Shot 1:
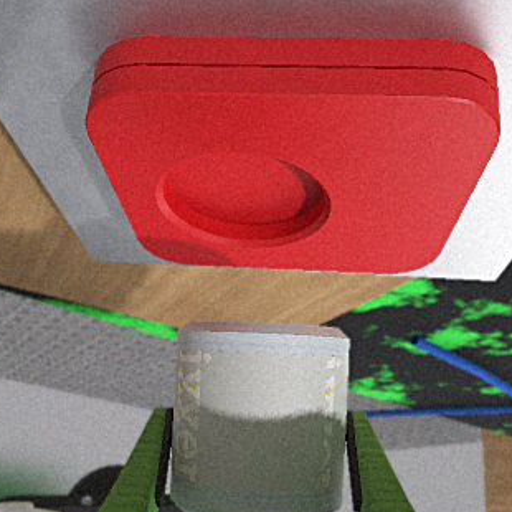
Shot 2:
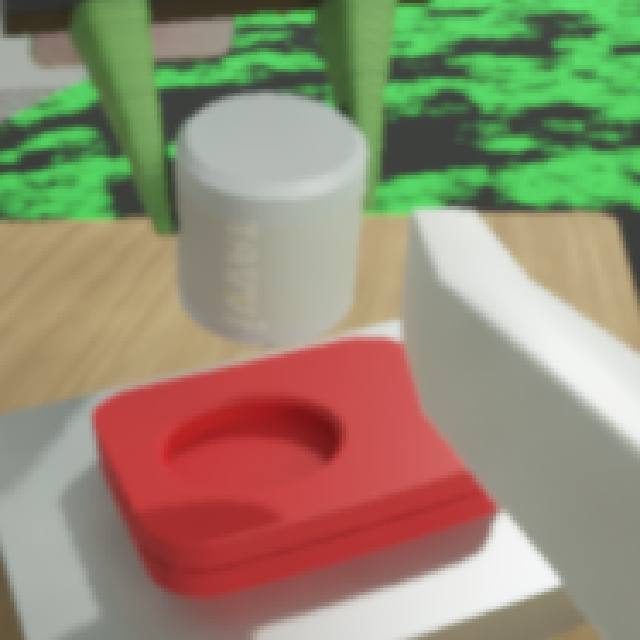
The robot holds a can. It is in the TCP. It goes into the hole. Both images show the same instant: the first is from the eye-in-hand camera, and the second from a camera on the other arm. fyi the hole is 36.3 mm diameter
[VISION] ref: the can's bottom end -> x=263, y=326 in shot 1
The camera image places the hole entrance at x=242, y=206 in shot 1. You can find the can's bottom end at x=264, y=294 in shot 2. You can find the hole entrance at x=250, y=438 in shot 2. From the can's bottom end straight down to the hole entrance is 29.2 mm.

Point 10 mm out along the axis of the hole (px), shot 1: x=239, y=246
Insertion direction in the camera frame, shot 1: [0.09, -0.94, 0.32]
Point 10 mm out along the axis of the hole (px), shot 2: x=245, y=395
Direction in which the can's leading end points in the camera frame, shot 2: [-0.02, 0.79, 0.61]
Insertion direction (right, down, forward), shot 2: [0.10, 0.93, 0.35]
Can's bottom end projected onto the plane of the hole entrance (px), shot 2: x=276, y=424
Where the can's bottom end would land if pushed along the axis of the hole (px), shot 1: x=273, y=200

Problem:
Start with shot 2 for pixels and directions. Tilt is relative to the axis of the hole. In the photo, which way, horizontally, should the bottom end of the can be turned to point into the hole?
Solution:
Right

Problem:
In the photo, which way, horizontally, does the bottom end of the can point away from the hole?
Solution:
Left

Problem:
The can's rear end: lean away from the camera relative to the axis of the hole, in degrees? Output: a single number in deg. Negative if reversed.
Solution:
-17

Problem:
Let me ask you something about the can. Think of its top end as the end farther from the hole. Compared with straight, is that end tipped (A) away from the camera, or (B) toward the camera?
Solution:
B

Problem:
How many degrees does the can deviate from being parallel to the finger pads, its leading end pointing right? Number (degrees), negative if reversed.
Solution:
+2

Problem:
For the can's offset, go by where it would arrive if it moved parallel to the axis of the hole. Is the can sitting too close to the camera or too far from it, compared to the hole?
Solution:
Too far

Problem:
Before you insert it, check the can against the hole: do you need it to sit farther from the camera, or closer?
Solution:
Closer

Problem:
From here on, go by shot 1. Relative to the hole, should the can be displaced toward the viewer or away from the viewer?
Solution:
Away from the viewer
